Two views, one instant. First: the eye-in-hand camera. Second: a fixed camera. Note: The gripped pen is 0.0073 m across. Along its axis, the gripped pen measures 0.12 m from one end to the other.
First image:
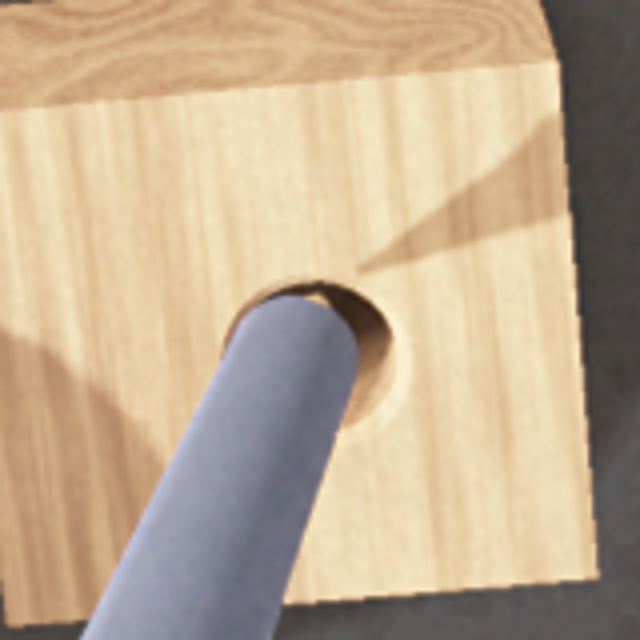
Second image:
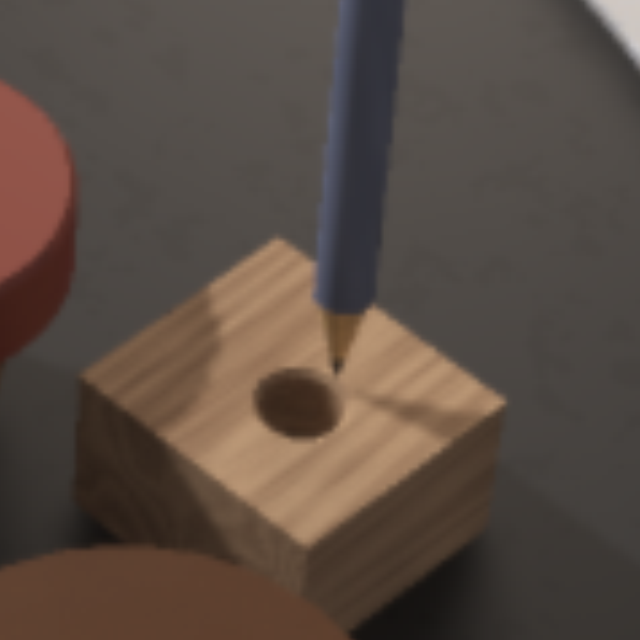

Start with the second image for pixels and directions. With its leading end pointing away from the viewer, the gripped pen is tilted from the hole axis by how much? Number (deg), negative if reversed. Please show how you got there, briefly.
If it were straight, the gripped pen would be seen about 44° from end-on
It's seen about 53° from end-on
Its rear end leans 53 - 44 = 9° away from the viewer, so its leading end points toward the viewer
So: -9

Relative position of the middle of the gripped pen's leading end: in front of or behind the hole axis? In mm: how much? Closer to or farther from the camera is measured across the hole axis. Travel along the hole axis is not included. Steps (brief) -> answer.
The second image: leading end at (336, 373), hole at (301, 403)
The first image: leading end at (319, 299), hole at (316, 363)
Let g be the gap along the axis, d the offset away from the second image's camera, and s the offset to the right in the second image
s ≈ 3.7 mm
In the second image it looks 4.0 mm out along the axis: 0.68 g + 0.73 d = 4.0
In the first image it looks -3.8 mm out along the axis: 0.42 g - 0.65 d - 0.64 s = -3.8
Solving: g = 2.1 mm, d = 3.5 mm
So: Behind, 3.5 mm
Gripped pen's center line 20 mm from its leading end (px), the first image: (273, 410)
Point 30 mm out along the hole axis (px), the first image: (317, 618)
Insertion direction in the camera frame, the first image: [0.01, -0.21, 0.98]
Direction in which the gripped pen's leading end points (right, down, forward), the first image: [0.14, -0.10, 0.99]
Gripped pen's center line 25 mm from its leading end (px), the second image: (353, 202)
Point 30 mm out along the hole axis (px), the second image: (319, 226)
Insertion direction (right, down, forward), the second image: [-0.04, 0.64, 0.77]
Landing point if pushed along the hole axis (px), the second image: (335, 385)
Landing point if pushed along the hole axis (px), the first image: (319, 286)
